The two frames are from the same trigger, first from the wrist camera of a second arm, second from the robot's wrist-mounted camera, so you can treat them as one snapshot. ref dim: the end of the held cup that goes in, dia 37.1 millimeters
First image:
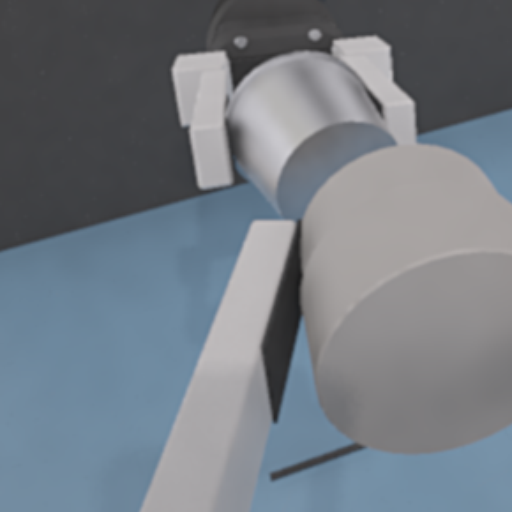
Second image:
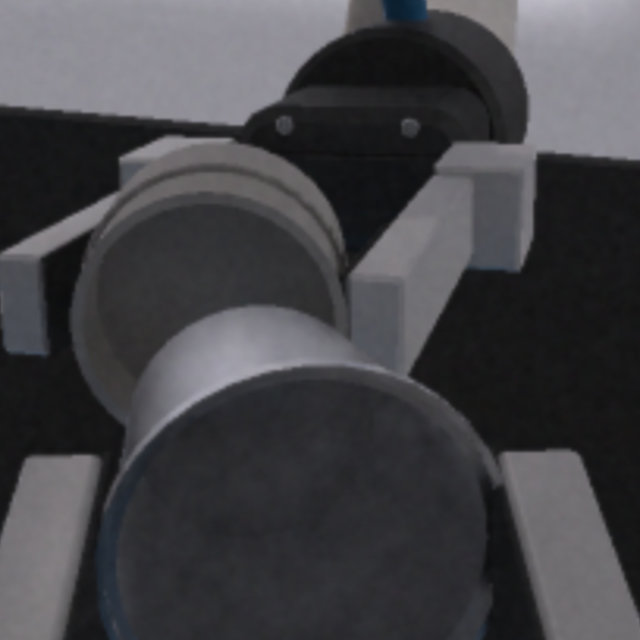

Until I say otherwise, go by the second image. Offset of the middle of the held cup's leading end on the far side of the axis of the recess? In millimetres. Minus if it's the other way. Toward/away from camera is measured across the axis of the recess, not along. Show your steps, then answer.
The second image: leading end at (254, 426), recess at (208, 327)
The first image: leading end at (343, 183), recess at (401, 234)
Let g be the gap along the axis, d the offset away from the second image's camera, and s the offset to the right in the second image
s ≈ 9.2 mm
In the second image it looks 12.9 mm out along the axis: 0.32 g + 0.94 d - 0.07 s = 12.9
In the first image it looks 18.8 mm out along the axis: 0.63 g - 0.77 d + 0.11 s = 18.8
Solving: g = 32.4 mm, d = 3.4 mm
Answer: 3.4

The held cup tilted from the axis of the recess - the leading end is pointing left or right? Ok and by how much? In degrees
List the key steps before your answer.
Leading end at (254, 426)
30 mm back along its center line: (292, 524)
If it were straight, that would be at (247, 524)
The difference has a component of 44.8 px right
At about 8.2 px/mm, that's 44.8 / 8.2 = 5.5 mm
Its back end leans asin(5.5 / 30) = 11° that way, so its leading end points left
Answer: Left, 11 degrees

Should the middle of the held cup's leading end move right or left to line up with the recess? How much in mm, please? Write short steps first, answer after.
Leading end at (254, 426), recess at (208, 327)
Gap along the axis ≈ 32.2 mm
Pushed straight in, it lands at (259, 351)
Its miss has a component of 53.7 px right
Scale that way ≈ 5.84 px/mm
Offset = 53.7 / 5.84 = 9.2 mm
Answer: Left, 9.2 mm
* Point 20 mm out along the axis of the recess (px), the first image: (383, 188)
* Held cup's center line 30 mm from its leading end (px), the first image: (309, 136)
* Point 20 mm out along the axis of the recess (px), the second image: (200, 368)
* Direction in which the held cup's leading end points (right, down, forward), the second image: [-0.12, -0.30, 0.95]
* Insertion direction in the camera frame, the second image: [0.06, -0.29, 0.95]
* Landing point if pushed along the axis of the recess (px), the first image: (366, 255)
